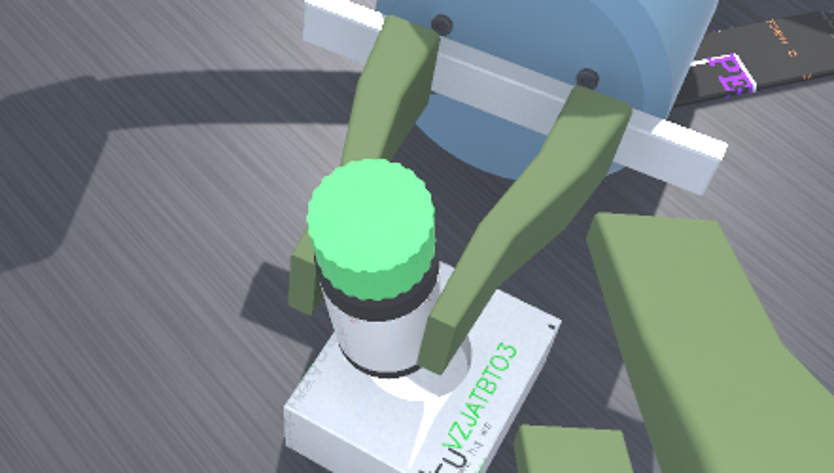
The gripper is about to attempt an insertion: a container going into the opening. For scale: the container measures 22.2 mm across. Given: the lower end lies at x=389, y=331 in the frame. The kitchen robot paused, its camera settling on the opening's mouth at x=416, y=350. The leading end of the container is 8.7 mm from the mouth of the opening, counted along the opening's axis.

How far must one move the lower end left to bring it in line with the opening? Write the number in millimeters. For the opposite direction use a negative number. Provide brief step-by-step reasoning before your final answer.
Lower end at x=389, y=331, opening at x=416, y=350
Gap along the axis ≈ 8.7 mm
Pushed straight in, it lands at x=386, y=351
Its miss has a component of 29.2 px left
Scale that way ≈ 4.61 px/mm
Offset = 29.2 / 4.61 = 6.3 mm
=> -6.3
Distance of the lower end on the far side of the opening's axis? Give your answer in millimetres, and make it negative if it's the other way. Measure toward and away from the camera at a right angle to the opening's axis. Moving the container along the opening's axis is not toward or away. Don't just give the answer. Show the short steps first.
Lower end at x=389, y=331, opening at x=416, y=350
Gap along the axis ≈ 8.7 mm
Pushed straight in, it lands at x=386, y=351
Its miss has a component of 5.4 px to the near side
Scale that way ≈ 4.03 px/mm
Offset = 5.4 / 4.03 = 1.3 mm
=> -1.3
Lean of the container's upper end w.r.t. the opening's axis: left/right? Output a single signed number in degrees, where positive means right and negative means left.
-6
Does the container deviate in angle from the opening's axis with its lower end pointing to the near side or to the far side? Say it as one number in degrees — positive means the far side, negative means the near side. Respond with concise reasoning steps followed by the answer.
Lower end at x=389, y=331
50 mm back along its center line: x=372, y=228
If it were straight, that would be at x=407, y=190
The difference has a component of 39.7 px to the near side
At about 4.75 px/mm, that's 39.7 / 4.75 = 8.4 mm
Its upper end leans asin(8.4 / 50) = 10° that way, so its lower end points to the far side
=> 10
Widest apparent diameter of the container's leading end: 86 px
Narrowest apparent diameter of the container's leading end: 80 px
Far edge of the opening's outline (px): x=423, y=303
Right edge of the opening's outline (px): x=471, y=359
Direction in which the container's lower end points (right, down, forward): [0.14, 0.41, 0.90]
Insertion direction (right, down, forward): [0.01, 0.54, 0.84]
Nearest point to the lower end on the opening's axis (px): x=419, y=330
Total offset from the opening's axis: 6.5 mm
